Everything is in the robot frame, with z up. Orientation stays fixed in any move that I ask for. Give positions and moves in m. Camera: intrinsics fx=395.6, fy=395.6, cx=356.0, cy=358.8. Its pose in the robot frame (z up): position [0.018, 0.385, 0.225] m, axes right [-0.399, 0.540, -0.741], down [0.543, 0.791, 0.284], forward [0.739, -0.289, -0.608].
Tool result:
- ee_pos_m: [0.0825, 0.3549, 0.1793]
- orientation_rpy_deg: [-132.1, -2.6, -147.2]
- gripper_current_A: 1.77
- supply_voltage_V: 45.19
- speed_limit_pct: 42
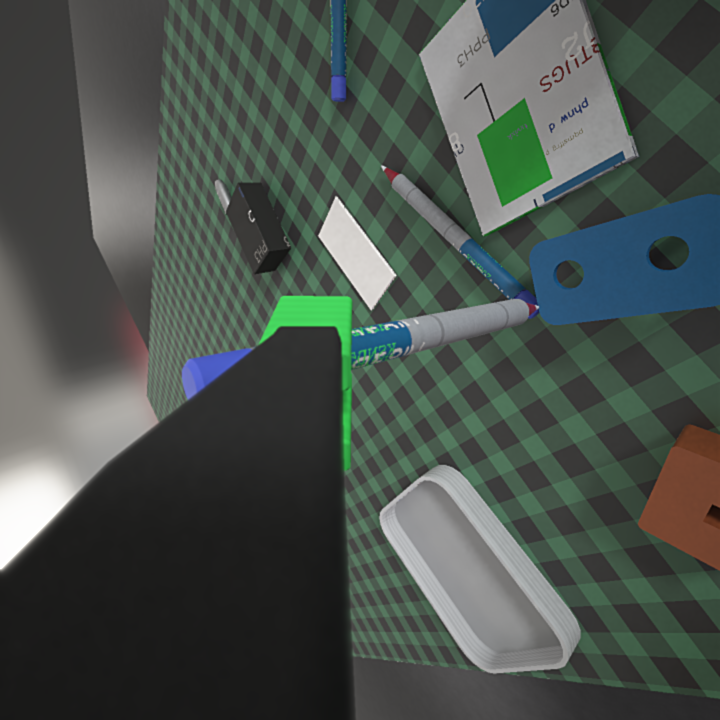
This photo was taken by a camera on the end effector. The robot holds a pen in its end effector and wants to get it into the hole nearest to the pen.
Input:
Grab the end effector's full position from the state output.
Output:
[0.0825, 0.3549, 0.1793]

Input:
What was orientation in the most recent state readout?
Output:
[-132.1, -2.6, -147.2]

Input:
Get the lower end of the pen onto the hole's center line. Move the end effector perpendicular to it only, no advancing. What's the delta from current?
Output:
[-0.0059, -0.0052, 0.0000]
